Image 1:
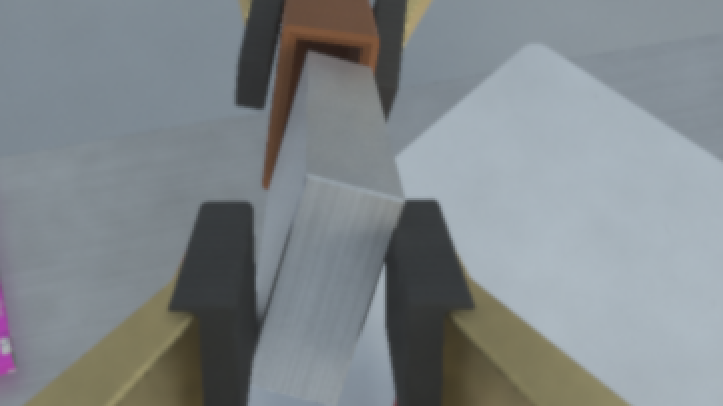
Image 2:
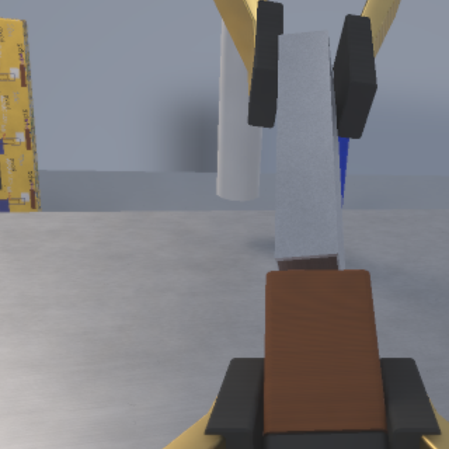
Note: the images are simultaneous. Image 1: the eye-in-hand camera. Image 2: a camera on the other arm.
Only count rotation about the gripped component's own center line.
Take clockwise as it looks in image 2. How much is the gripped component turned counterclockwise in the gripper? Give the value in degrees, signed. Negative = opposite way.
16.6
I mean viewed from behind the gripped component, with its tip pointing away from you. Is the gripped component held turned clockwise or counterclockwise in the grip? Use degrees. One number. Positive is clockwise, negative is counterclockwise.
16.6
